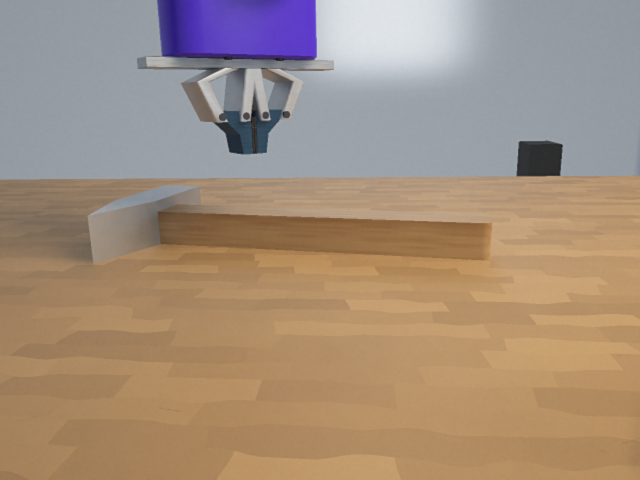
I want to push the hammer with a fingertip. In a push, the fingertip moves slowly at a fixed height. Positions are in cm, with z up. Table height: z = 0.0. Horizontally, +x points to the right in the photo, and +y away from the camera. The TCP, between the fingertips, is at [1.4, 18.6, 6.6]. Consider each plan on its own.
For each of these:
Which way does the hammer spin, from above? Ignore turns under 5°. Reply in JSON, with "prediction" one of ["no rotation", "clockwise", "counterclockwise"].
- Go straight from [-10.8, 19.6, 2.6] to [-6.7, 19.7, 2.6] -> {"prediction": "counterclockwise"}
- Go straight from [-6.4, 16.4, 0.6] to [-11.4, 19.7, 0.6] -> {"prediction": "clockwise"}
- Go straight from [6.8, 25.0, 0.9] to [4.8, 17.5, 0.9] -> {"prediction": "clockwise"}
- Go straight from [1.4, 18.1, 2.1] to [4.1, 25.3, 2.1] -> {"prediction": "counterclockwise"}
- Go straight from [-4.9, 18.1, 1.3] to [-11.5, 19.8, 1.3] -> {"prediction": "clockwise"}
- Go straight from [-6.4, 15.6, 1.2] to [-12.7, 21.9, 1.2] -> {"prediction": "clockwise"}
